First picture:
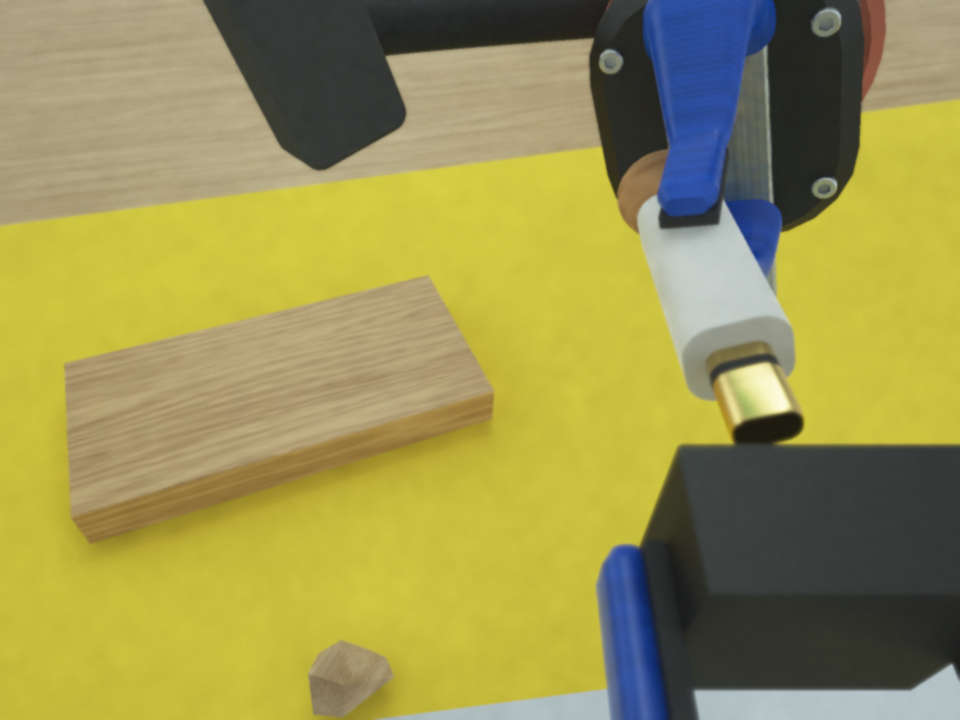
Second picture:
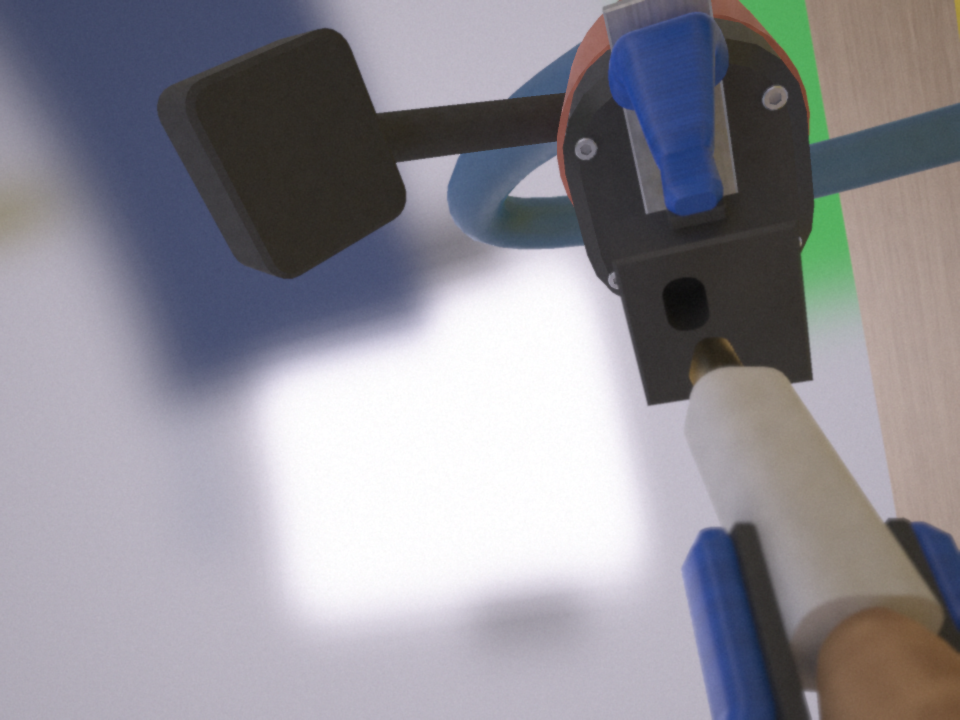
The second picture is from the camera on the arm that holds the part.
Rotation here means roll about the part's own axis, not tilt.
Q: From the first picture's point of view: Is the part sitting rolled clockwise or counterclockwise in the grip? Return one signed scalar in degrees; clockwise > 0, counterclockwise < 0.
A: -2
